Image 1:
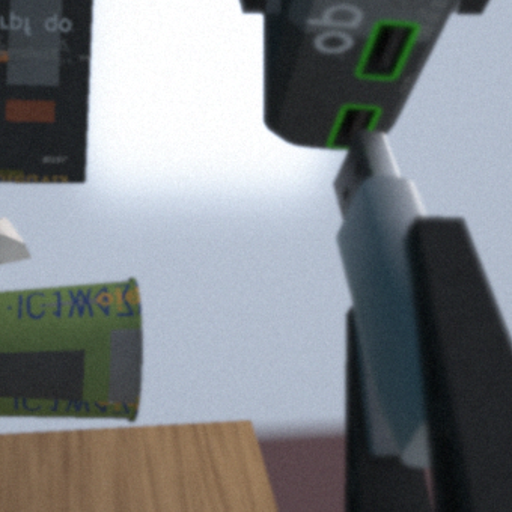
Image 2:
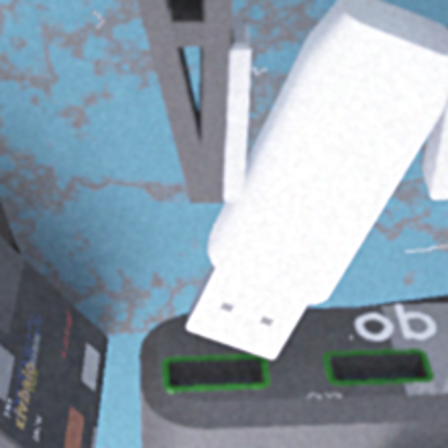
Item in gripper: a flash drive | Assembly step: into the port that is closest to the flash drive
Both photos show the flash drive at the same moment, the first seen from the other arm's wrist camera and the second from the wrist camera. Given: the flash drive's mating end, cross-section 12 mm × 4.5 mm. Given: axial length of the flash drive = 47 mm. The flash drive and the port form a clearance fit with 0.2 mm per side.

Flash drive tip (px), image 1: [357, 158]
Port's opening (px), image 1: [353, 128]
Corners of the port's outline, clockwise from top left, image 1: [346, 107], [377, 109], [359, 148], [330, 146]
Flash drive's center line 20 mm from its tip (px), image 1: [387, 253]
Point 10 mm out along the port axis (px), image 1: [357, 182]
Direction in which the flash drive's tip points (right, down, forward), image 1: [-0.09, -0.57, 0.82]
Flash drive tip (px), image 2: [231, 332]
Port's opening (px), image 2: [215, 372]
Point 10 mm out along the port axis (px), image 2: [217, 315]
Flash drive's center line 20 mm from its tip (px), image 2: [294, 218]
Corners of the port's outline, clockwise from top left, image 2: [167, 361], [260, 358], [264, 384], [169, 387]
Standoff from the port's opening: 6.8 mm
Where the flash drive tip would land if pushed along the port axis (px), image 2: [229, 371]
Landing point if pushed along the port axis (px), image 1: [354, 122]
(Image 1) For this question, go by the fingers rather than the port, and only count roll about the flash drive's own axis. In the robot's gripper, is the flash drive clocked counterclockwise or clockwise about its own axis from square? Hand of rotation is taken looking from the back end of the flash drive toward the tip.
Clockwise
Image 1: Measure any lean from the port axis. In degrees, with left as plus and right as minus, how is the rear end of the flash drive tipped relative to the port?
-9°
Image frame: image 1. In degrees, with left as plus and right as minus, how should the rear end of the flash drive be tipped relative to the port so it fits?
+9°
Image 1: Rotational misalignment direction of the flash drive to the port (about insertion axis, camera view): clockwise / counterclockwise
clockwise
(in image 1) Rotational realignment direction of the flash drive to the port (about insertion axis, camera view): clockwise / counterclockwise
counterclockwise
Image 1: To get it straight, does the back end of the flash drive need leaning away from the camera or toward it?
Away from the camera
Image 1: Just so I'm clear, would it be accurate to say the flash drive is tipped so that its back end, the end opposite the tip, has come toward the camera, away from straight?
Yes
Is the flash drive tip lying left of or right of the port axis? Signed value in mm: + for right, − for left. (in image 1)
0.3
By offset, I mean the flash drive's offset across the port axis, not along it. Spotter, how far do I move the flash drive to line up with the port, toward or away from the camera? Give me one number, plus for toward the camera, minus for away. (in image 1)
-1.9 mm
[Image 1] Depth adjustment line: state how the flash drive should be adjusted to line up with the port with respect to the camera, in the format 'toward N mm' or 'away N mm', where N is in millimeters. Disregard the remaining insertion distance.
away 1.9 mm
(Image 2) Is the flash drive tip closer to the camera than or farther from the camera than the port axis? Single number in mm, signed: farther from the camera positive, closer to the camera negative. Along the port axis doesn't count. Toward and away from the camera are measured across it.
0.4
